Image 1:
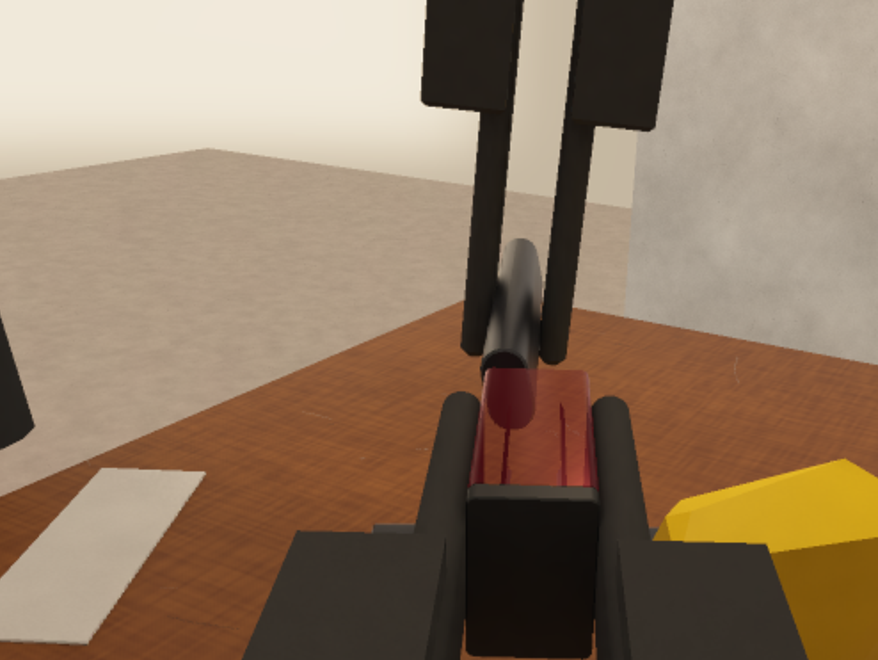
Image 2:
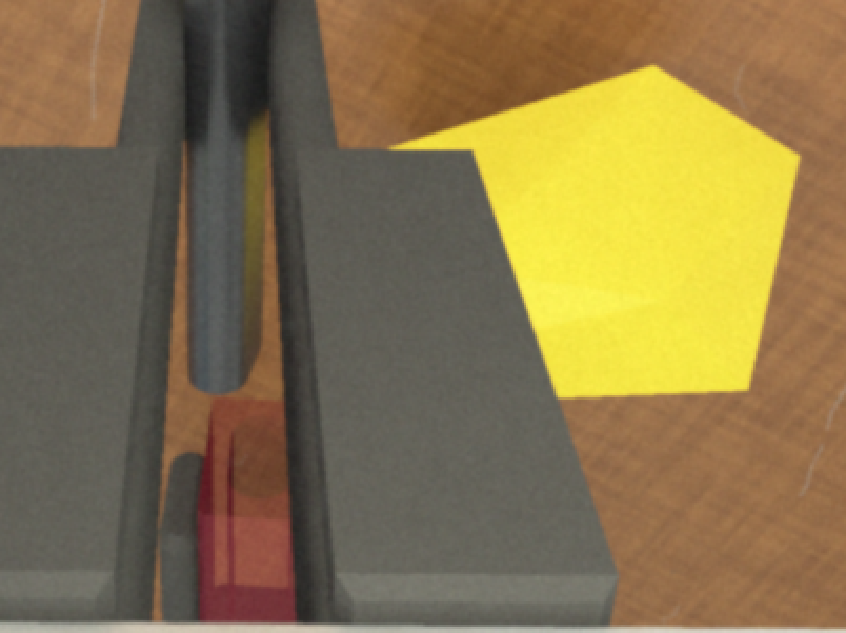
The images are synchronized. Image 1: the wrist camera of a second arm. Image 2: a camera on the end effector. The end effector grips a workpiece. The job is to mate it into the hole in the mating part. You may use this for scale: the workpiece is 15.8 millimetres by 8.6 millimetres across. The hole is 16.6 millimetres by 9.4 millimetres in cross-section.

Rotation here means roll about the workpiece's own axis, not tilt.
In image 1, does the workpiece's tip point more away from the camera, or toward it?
Toward
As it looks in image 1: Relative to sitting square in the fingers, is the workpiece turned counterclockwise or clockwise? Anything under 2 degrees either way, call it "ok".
Counterclockwise
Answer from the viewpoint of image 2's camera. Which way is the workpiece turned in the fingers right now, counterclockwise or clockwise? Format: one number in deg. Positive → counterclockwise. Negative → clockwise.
-16.2
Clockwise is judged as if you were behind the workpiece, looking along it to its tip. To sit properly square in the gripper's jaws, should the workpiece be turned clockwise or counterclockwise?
Counterclockwise
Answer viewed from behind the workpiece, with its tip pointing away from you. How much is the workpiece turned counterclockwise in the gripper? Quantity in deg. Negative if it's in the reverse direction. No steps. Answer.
-16.2
